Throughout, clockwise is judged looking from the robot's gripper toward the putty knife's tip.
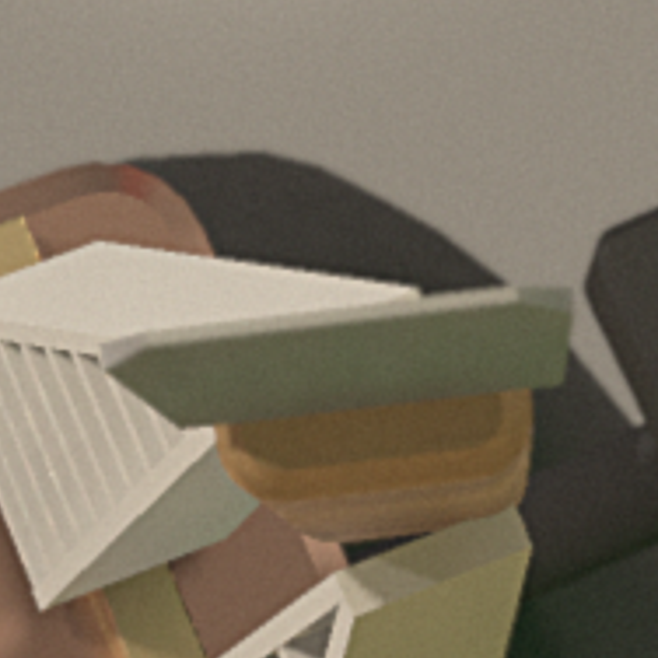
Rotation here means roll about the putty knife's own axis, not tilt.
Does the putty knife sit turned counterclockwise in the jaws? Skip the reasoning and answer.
yes
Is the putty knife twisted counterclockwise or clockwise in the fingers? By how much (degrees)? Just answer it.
counterclockwise, 16°
